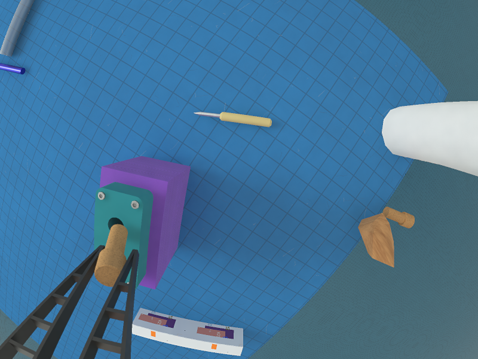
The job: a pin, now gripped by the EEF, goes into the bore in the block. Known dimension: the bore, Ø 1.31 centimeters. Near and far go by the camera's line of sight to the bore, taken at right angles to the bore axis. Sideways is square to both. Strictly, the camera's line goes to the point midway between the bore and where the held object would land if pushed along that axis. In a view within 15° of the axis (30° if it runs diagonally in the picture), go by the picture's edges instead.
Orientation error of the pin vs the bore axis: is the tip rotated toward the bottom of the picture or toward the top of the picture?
Up

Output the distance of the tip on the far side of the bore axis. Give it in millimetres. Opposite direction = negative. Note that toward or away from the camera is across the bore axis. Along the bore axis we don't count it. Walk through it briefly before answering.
Tip at (119, 231), bore at (115, 226)
Gap along the axis ≈ 3.8 mm
Pushed straight in, it lands at (121, 229)
Its miss has a component of 2.1 px nearer to the camera
Scale that way ≈ 1.14 px/mm
Offset = 2.1 / 1.14 = 1.8 mm
Final answer: -1.8

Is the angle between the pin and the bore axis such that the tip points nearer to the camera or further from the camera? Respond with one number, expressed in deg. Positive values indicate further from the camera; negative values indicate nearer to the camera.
4
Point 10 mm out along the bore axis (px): (109, 231)
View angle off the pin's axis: 36°
